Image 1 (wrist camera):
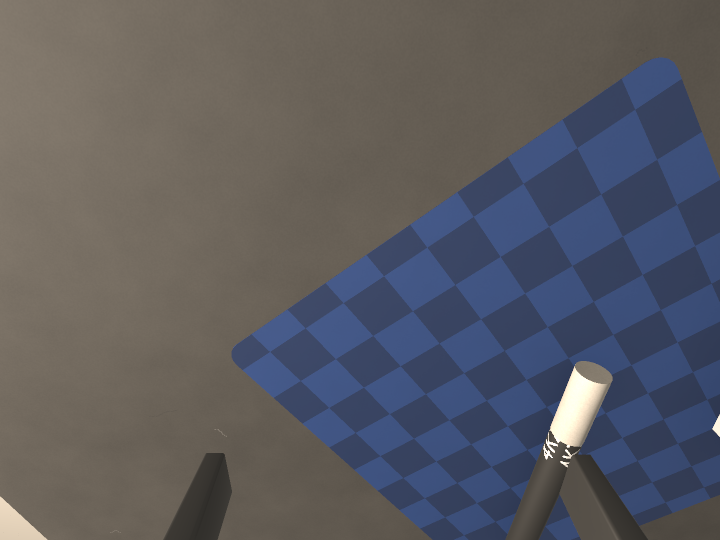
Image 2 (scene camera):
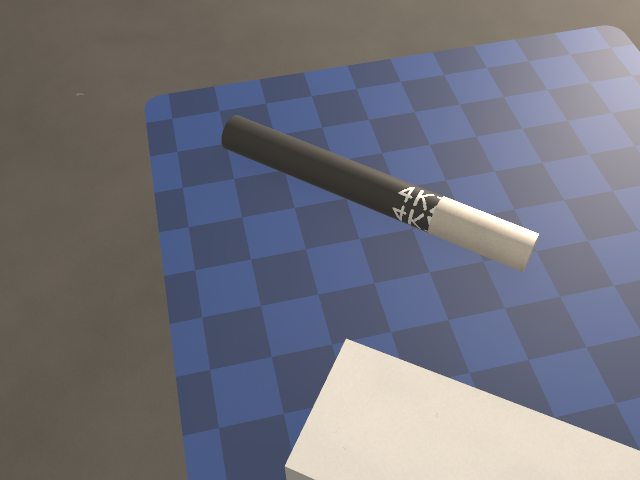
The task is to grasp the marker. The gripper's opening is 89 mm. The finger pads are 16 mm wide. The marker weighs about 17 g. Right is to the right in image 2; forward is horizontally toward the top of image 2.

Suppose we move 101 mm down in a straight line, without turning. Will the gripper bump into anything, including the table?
Yes.
